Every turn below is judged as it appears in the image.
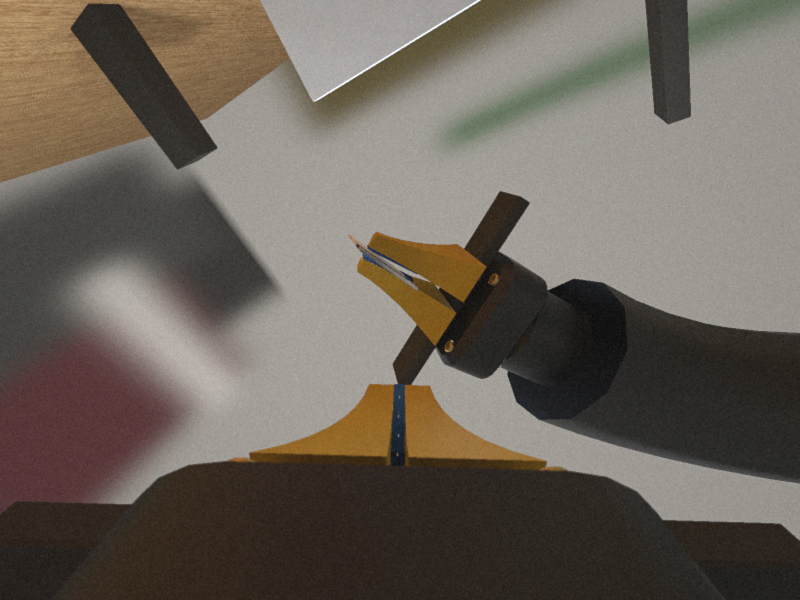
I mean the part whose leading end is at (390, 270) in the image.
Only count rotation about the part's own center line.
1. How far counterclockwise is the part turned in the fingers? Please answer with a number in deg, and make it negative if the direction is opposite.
-9

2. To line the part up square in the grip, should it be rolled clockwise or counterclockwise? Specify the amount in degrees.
Counterclockwise, 9 deg
